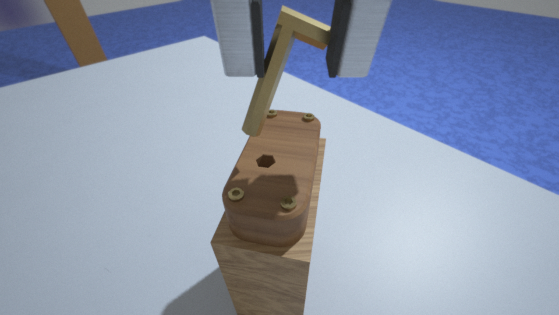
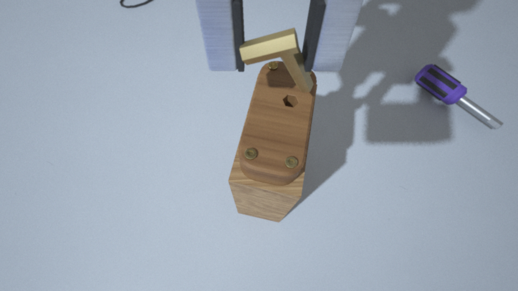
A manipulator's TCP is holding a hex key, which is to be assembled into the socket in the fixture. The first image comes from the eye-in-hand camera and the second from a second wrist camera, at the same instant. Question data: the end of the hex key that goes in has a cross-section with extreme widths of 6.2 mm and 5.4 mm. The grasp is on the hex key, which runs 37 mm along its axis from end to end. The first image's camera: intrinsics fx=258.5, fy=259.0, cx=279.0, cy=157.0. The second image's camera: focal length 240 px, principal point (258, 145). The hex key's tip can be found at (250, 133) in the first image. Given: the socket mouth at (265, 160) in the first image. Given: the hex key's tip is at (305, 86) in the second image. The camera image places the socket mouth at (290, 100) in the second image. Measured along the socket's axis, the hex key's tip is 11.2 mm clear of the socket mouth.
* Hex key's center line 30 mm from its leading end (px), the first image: (284, 36)
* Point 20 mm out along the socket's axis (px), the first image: (261, 110)
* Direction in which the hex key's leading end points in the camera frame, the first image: [-0.35, 0.86, 0.37]
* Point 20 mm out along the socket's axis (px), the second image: (299, 68)
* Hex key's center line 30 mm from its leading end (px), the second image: (288, 50)
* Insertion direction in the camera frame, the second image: [-0.03, 0.42, 0.91]
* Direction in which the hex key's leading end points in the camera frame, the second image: [0.34, 0.10, 0.93]
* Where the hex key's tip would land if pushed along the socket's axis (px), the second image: (300, 102)
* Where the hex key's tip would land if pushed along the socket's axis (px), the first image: (253, 159)

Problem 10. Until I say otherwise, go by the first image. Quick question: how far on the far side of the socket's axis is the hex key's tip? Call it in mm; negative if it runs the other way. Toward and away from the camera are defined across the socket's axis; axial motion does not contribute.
1.3

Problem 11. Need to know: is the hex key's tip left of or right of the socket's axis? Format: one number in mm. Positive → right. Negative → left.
-4.1

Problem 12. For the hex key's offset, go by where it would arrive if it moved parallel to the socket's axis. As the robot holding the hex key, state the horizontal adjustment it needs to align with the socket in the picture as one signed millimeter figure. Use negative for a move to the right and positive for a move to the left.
-4.1 mm

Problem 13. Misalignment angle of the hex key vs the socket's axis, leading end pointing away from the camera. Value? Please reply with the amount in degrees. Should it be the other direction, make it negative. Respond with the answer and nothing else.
-16

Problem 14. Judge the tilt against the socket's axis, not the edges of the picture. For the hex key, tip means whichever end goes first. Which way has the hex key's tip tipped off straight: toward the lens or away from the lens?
Toward the lens, by 16°.

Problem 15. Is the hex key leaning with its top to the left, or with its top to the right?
Top to the right

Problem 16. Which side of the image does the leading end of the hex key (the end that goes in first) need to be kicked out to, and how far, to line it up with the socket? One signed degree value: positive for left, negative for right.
-24°

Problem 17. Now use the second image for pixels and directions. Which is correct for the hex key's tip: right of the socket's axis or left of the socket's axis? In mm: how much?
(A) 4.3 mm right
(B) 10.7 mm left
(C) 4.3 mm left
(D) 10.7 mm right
A

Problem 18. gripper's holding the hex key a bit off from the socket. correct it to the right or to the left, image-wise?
to the left
